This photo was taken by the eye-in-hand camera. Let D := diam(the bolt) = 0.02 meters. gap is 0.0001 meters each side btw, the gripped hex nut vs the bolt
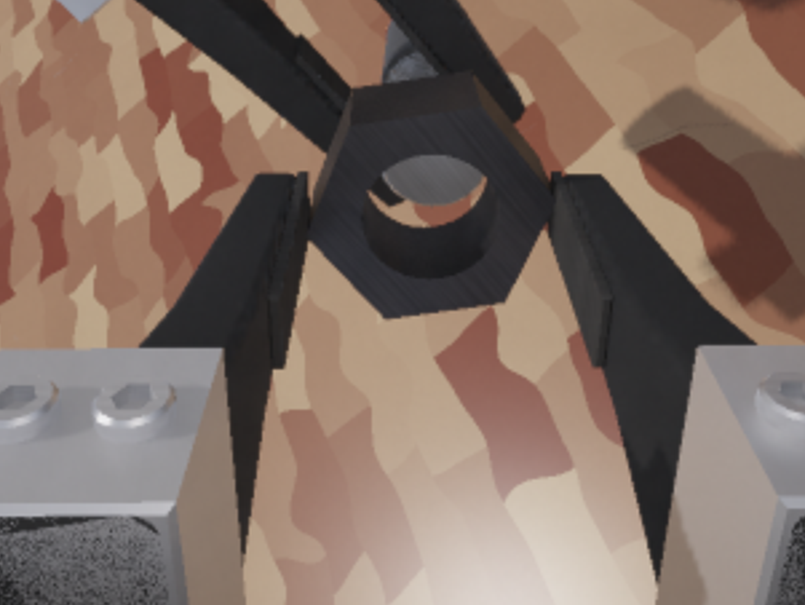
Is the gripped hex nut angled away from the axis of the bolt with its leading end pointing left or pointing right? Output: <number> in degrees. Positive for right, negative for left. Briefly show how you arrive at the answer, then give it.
Leading end at (425, 171)
10 mm back along its center line: (428, 198)
If it were straight, that would be at (426, 198)
The difference has a component of 2.6 px right
At about 6.55 px/mm, that's 2.6 / 6.55 = 0.4 mm
Its rear end leans asin(0.4 / 10) = 2° that way, so its leading end points left
Answer: -2

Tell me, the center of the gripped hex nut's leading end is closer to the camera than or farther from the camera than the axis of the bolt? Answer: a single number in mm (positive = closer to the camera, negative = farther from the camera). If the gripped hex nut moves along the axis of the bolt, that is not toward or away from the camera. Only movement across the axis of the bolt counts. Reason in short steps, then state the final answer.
Leading end at (425, 171), bolt at (434, 157)
Gap along the axis ≈ 7.9 mm
Pushed straight on, it lands at (425, 153)
Its miss has a component of 5.1 px closer to the camera
Scale that way ≈ 5.39 px/mm
Offset = 5.1 / 5.39 = 0.9 mm
Answer: +0.9

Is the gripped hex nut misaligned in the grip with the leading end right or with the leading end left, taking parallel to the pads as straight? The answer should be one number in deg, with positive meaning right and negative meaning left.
-1

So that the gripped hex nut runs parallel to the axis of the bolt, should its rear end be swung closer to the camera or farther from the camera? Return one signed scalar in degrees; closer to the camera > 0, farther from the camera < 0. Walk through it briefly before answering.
If it were straight, the gripped hex nut would be seen about 24° from end-on
It's seen about 24° from end-on
Its rear end leans 24 - 24 = 0°
Answer: 0
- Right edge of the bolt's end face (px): (487, 156)
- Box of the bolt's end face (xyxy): [381, 108, 487, 205]
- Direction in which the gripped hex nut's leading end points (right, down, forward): [-0.04, -0.40, 0.92]
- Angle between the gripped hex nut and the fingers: 1°
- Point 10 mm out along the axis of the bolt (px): (435, 182)
